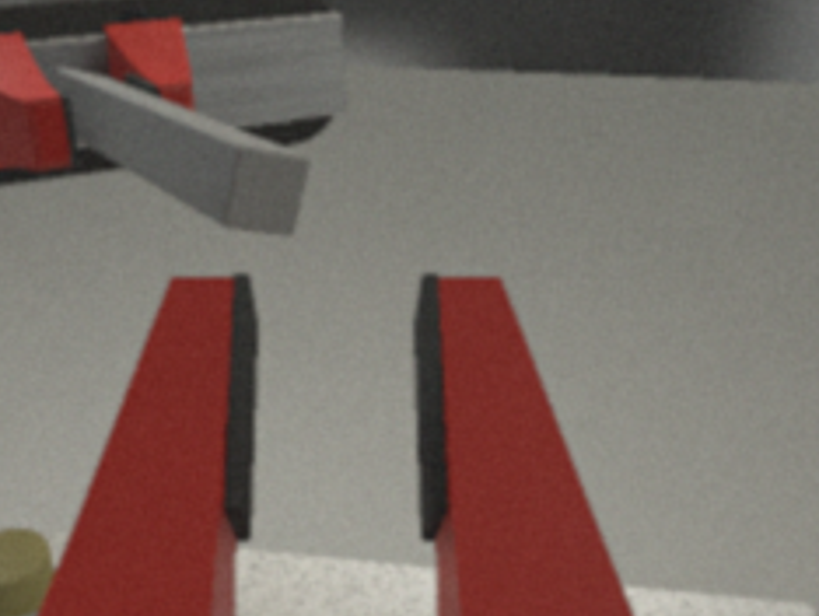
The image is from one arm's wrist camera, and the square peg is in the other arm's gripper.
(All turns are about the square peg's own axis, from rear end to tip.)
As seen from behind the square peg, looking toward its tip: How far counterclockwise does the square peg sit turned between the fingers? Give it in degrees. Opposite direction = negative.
+18

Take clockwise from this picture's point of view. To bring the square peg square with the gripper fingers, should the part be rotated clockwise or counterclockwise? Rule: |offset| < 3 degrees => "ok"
counterclockwise

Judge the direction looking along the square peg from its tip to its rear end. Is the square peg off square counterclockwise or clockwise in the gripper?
clockwise

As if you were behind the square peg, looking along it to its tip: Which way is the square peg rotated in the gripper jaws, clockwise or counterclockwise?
counterclockwise
